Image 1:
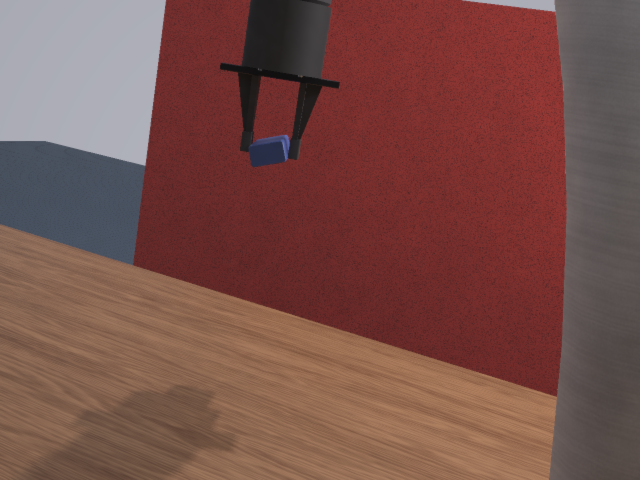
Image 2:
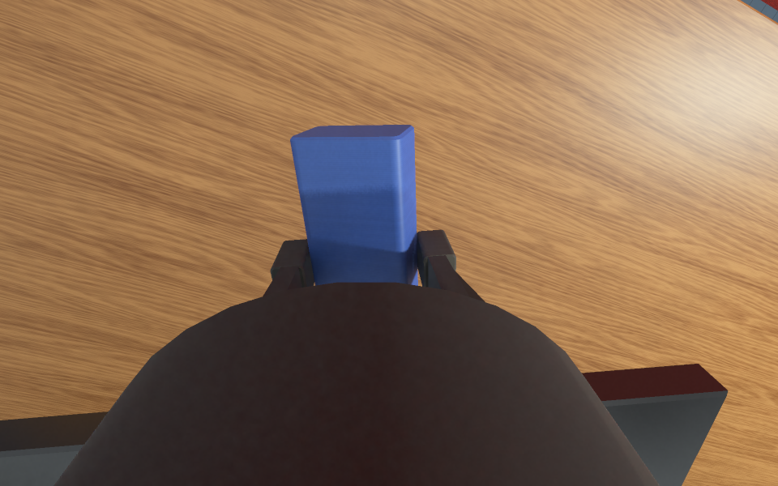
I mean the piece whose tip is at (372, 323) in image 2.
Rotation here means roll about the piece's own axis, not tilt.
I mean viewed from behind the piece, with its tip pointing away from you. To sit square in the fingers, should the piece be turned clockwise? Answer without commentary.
no

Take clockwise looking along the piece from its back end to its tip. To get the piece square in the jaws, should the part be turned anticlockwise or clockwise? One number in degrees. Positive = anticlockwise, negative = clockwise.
19
